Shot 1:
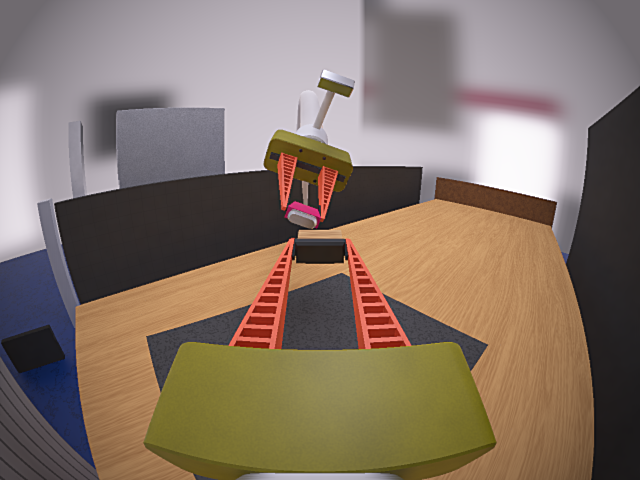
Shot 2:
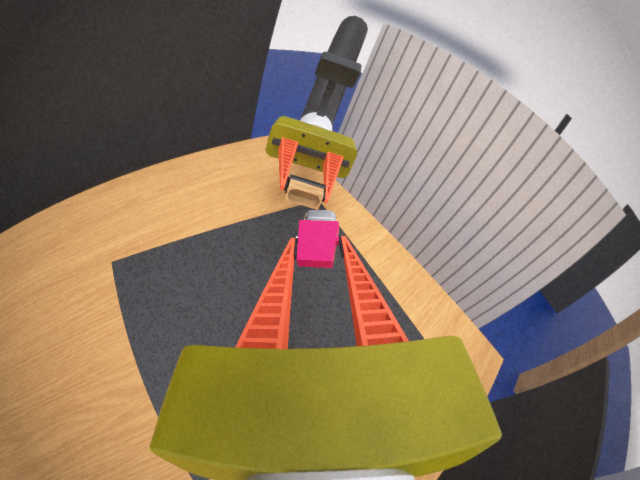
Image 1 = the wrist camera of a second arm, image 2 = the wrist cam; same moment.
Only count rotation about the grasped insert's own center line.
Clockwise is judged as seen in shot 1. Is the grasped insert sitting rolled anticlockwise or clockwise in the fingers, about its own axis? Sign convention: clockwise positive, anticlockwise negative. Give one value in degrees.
1.2
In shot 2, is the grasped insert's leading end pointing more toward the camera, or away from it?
Away
